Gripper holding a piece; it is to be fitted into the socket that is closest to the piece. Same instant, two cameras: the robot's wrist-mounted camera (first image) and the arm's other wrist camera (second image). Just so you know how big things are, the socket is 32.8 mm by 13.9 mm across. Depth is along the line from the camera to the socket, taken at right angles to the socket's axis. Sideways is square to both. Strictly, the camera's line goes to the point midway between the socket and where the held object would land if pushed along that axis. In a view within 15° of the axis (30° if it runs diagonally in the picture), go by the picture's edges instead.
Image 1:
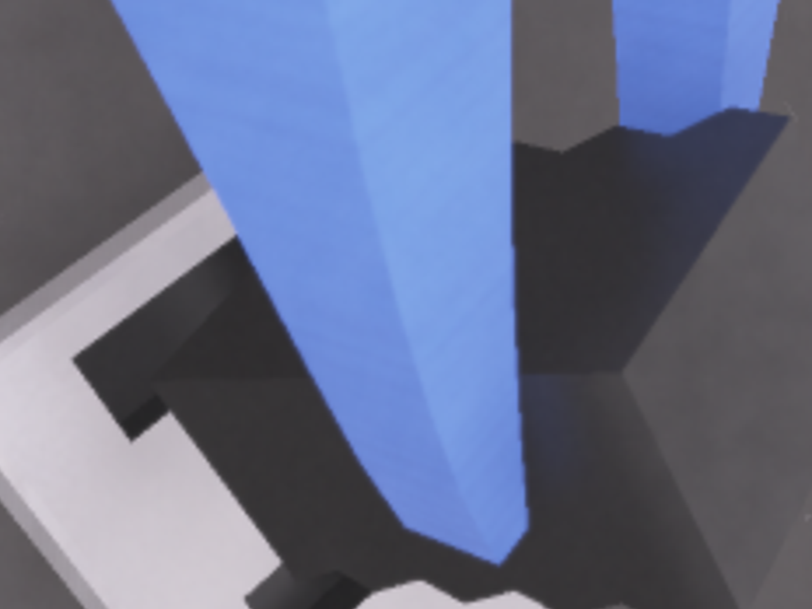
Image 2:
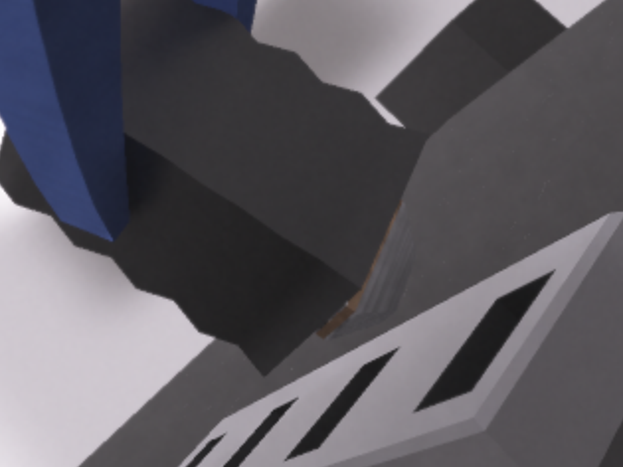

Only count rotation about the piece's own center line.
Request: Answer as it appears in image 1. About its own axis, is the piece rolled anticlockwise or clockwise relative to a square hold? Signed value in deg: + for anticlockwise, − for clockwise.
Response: 4

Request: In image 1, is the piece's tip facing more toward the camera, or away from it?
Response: away
